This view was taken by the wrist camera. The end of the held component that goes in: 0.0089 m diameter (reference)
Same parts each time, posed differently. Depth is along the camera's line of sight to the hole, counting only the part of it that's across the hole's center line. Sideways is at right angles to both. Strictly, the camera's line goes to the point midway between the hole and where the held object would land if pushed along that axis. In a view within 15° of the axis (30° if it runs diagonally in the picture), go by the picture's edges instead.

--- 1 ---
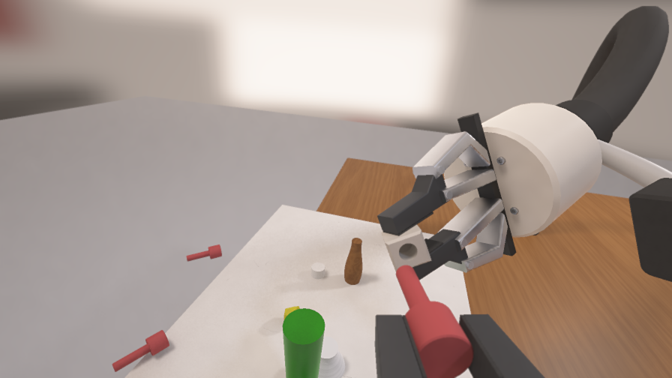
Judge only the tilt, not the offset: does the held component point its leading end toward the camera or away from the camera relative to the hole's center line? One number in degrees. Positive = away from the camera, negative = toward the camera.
-6.8
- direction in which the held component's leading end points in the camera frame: [-0.05, -0.32, 0.95]
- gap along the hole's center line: 11.9 mm

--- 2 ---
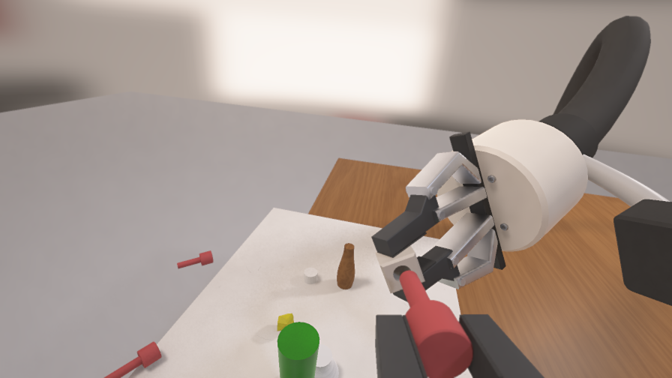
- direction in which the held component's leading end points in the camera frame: [0.00, -0.23, 0.97]
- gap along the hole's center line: 11.3 mm

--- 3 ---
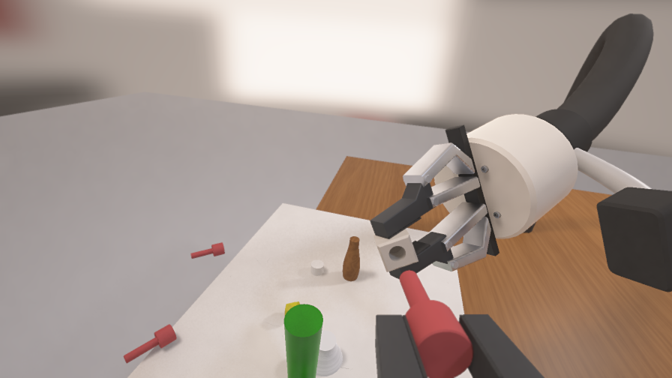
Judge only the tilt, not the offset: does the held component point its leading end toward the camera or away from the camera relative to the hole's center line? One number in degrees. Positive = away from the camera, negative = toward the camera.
0.0
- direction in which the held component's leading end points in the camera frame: [0.00, -0.23, 0.97]
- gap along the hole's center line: 26.6 mm

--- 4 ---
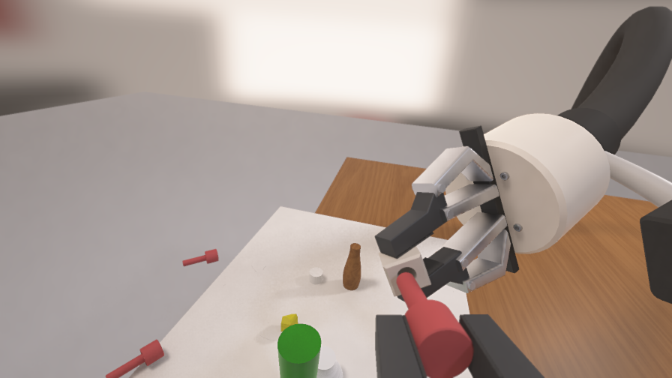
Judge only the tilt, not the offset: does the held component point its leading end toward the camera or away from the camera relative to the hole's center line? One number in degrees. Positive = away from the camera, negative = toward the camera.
+0.7
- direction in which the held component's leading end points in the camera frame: [-0.04, -0.20, 0.98]
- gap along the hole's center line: 2.3 mm

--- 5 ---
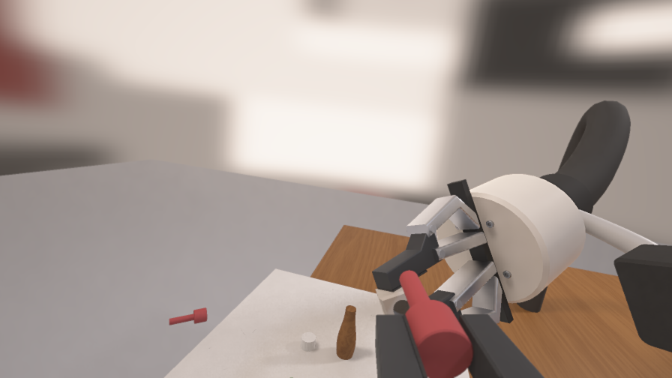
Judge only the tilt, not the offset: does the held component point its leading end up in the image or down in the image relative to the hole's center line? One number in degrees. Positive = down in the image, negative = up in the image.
-14.2
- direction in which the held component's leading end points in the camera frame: [0.00, -0.23, 0.97]
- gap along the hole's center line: 8.6 mm

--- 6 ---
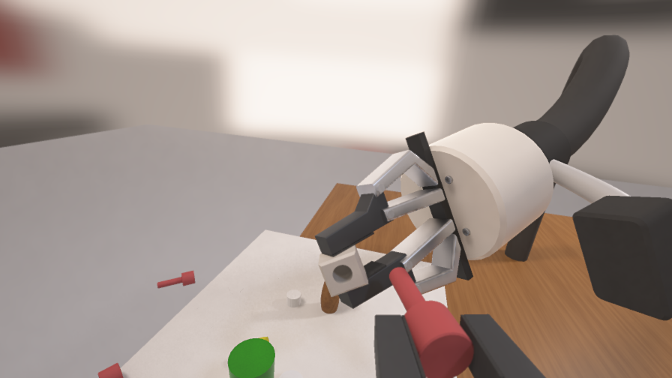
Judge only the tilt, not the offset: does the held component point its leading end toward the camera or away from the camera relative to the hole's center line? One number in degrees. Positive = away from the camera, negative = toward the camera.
-11.1
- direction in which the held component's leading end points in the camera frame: [-0.13, -0.28, 0.95]
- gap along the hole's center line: 1.2 mm

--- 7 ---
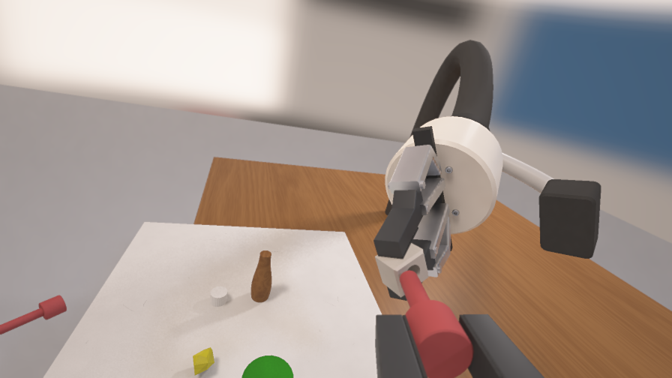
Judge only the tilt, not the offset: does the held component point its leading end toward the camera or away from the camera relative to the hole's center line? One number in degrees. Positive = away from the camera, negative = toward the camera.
+23.6
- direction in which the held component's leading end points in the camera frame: [0.00, -0.23, 0.97]
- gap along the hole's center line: 2.3 mm

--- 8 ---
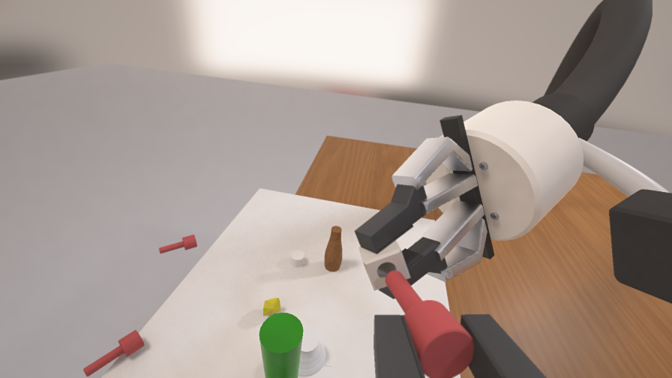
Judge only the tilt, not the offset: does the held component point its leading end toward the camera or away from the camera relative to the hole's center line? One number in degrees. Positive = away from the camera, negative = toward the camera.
+1.2
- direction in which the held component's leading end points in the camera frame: [-0.18, -0.23, 0.96]
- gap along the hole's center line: 3.8 mm
